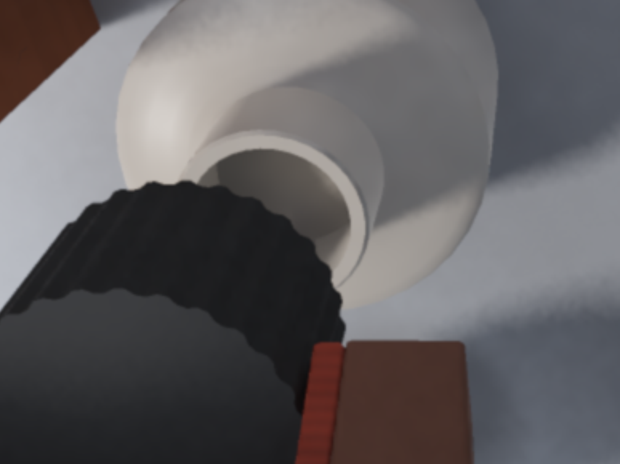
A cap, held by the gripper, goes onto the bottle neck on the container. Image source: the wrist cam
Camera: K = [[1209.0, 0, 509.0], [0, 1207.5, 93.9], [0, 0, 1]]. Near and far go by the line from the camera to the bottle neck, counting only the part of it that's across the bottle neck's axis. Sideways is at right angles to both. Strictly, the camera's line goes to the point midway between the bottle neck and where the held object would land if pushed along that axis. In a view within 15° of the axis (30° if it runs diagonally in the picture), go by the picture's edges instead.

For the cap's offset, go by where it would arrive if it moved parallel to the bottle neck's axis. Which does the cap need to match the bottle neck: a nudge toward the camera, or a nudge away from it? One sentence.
It needs a nudge away from the camera.
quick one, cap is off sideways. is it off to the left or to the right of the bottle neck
to the left
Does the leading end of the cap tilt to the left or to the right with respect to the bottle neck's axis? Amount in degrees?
left, 0.5°
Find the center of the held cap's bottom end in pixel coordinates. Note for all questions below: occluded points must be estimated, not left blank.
(192, 317)
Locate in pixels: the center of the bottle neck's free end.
(269, 222)
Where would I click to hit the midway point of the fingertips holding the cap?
(158, 381)
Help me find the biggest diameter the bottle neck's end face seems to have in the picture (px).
193 px
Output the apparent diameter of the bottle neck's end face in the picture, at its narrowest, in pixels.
166 px
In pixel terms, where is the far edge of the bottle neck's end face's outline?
(234, 295)
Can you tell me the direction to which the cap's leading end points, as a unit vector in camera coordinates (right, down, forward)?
[0.02, -0.37, 0.93]
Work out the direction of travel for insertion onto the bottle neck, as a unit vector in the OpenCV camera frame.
[0.03, -0.37, 0.93]
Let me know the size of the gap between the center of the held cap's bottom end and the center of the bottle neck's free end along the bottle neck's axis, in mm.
29 mm
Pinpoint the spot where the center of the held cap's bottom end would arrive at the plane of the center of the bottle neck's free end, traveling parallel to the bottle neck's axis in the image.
(263, 178)
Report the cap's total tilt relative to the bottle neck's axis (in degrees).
0.5°
